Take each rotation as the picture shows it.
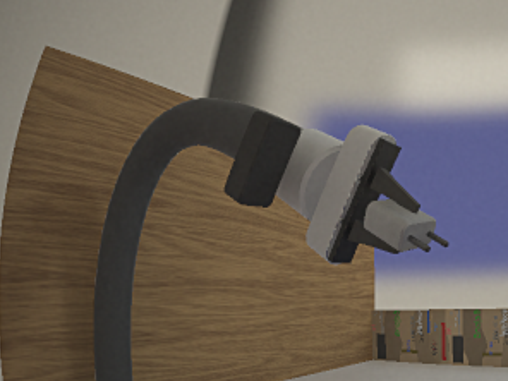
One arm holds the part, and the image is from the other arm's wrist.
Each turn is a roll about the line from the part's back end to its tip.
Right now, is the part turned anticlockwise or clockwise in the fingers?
anticlockwise
